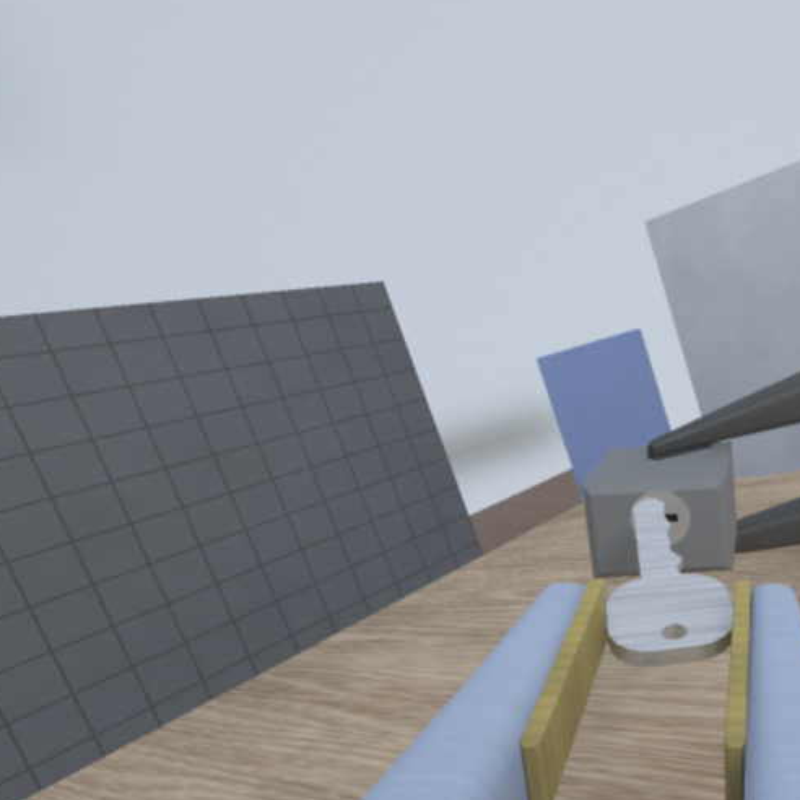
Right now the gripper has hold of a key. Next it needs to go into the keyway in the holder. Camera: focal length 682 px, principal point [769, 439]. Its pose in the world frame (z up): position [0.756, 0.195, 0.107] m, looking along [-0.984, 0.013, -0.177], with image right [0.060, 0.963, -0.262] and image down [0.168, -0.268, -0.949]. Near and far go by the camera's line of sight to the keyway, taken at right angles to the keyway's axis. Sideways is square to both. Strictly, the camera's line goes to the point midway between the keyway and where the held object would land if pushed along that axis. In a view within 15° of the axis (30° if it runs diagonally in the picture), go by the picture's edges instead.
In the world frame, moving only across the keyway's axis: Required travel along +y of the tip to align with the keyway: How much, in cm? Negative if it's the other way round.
-0.11
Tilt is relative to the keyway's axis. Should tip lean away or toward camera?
away
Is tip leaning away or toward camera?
toward
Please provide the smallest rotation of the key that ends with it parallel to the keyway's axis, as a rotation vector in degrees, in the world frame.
[-1, -11, -10]
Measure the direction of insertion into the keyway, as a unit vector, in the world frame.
[-1.00, 0.06, 0.05]
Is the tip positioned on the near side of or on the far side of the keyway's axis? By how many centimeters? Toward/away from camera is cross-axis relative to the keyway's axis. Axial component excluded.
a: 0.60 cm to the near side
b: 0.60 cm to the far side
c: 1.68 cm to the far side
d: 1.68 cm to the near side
a
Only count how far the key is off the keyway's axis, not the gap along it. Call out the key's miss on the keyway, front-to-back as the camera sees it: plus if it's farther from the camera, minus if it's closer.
-6.0 mm
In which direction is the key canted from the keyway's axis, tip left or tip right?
Left
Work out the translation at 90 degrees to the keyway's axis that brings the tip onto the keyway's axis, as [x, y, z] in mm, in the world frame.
[-0.4, -1.1, -6.9]
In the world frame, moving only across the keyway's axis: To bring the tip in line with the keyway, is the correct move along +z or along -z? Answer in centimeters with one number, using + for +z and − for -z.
-0.69
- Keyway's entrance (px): [660, 518]
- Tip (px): [650, 502]
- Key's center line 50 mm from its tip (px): [675, 646]
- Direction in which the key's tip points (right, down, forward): [-0.23, -0.35, 0.91]
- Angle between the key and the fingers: 13°
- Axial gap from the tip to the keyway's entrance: 0.86 cm
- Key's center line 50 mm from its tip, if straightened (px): [600, 611]
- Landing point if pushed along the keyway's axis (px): [656, 490]
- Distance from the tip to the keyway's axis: 0.70 cm
